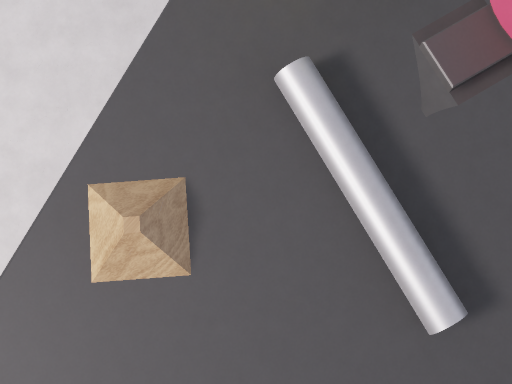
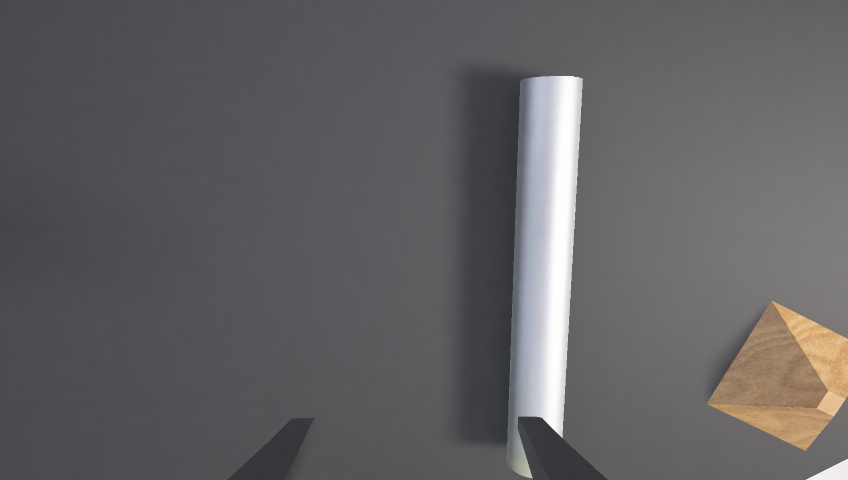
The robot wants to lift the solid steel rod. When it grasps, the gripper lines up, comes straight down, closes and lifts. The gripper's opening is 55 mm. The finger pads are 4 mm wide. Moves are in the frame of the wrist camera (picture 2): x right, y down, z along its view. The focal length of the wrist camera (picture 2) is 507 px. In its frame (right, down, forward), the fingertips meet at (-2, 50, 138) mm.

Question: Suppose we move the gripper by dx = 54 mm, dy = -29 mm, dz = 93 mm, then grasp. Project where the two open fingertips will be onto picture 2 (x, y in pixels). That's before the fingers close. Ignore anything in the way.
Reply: (478, 284) and (598, 284)

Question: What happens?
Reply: It's held firmly, and lifts cleanly.

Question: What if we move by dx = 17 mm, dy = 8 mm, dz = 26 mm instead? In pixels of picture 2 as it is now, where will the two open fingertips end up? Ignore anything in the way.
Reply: (384, 418) and (554, 417)

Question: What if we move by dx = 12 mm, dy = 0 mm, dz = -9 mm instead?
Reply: (353, 436) and (570, 435)

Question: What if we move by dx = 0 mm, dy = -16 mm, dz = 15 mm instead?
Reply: (327, 351) and (510, 350)

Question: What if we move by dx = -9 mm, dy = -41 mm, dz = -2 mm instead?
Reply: (279, 273) and (484, 273)

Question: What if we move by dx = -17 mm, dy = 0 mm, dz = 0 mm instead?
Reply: (250, 423) and (454, 422)

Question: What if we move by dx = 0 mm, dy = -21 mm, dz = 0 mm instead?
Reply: (315, 343) and (517, 343)

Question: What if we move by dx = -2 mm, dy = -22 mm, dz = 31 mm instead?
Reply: (329, 323) and (494, 322)

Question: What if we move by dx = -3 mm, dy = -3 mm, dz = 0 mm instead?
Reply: (304, 413) and (506, 412)
